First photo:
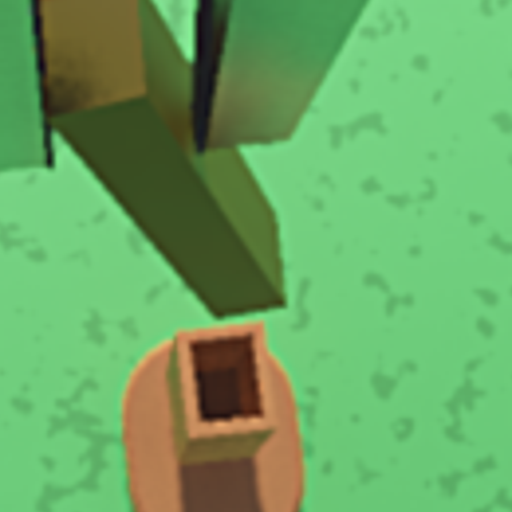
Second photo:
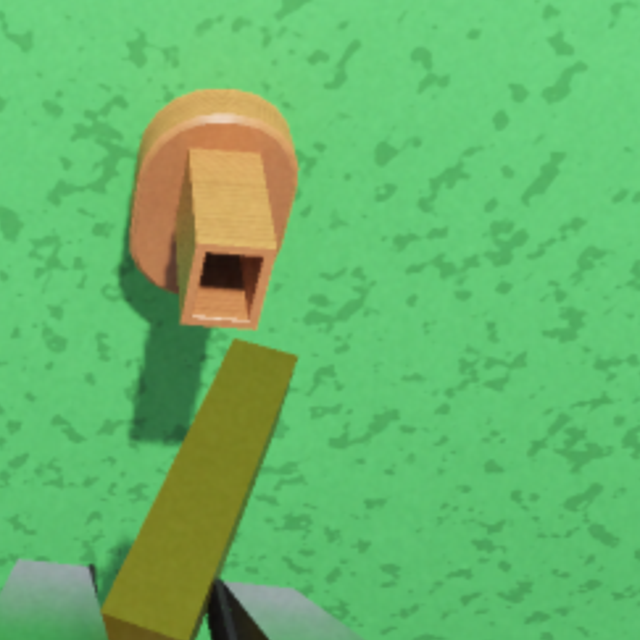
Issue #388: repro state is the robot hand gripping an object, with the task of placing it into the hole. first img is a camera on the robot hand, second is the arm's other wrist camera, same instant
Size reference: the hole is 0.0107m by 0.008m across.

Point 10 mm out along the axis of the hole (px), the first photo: (234,363)
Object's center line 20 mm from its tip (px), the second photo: (216,474)
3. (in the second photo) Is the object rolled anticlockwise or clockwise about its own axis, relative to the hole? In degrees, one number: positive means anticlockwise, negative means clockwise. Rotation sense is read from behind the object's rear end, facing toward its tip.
-1
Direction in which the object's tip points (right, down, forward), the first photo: [0.39, 0.19, 0.90]
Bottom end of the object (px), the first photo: (246,268)
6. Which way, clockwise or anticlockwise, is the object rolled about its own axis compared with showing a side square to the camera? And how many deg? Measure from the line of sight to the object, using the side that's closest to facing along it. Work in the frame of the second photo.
6° anticlockwise
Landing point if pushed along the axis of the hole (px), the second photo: (238,249)
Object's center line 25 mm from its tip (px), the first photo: (183,178)
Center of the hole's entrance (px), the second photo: (227,287)
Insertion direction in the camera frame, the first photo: [0.08, 0.12, 0.99]
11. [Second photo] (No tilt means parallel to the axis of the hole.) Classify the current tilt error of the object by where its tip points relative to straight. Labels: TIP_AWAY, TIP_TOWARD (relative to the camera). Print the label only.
TIP_AWAY
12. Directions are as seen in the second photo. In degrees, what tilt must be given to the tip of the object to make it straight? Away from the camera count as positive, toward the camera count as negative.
-12°
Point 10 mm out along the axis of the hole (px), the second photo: (232,330)
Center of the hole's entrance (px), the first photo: (226,379)
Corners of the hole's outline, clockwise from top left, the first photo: (188,341), (253,333), (264,417), (199,424)
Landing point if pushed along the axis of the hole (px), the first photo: (222,330)
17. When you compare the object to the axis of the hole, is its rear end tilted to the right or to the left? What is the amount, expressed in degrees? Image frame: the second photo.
15° left
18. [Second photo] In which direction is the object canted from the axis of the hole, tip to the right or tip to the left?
Right
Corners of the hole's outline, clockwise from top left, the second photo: (205,253), (264,257), (248,320), (192,316)
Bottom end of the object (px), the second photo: (255,383)
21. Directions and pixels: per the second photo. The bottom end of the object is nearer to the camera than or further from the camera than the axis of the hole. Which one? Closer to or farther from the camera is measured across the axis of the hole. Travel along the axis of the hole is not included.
Nearer
